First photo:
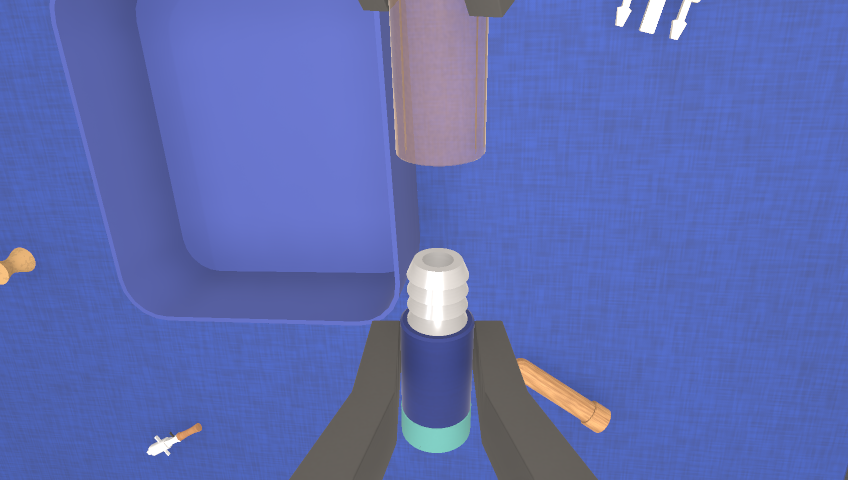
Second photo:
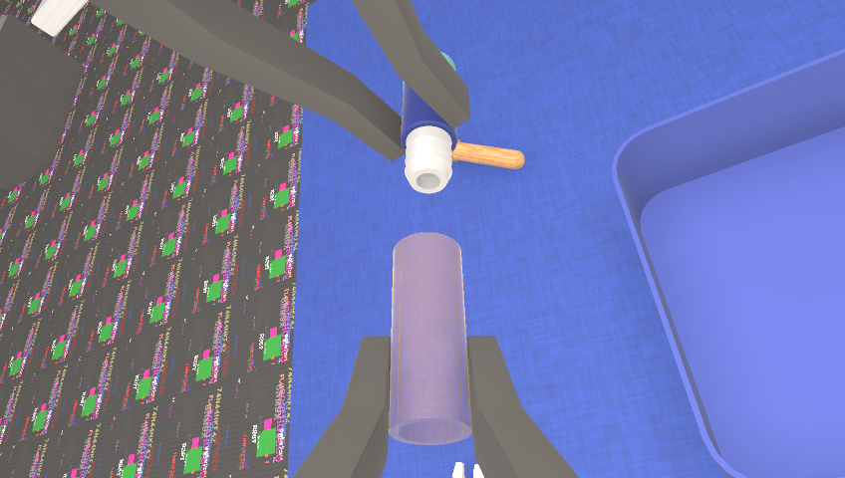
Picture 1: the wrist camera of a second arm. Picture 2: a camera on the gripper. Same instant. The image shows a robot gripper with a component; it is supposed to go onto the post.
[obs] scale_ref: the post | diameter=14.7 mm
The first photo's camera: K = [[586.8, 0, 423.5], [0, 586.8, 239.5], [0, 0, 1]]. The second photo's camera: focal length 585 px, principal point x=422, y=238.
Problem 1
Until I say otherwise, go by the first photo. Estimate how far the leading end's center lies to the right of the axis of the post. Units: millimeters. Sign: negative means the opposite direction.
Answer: 0.3

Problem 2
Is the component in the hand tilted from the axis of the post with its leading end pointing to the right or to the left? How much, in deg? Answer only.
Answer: 1° right

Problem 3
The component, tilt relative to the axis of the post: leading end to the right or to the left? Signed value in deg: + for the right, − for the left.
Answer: 1

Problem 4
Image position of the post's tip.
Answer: x=438, y=259

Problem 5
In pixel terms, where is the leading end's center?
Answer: x=440, y=151

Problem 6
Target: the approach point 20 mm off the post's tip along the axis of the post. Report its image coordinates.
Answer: x=439, y=178

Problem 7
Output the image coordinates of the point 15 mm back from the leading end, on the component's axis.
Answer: x=439, y=79

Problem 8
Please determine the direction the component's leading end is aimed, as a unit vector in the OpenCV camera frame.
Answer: [0.03, 0.89, 0.45]

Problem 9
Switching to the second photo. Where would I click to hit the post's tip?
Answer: x=428, y=181

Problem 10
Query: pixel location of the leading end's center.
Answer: x=427, y=252

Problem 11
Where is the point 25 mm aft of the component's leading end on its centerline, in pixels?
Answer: x=428, y=333

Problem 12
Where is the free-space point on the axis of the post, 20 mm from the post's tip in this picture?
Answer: x=427, y=234

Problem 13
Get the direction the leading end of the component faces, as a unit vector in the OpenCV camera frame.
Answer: [-0.01, -0.81, 0.59]

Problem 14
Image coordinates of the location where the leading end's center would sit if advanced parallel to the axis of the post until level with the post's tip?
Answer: x=428, y=182

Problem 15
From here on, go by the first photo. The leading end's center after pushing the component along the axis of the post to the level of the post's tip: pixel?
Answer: x=439, y=258
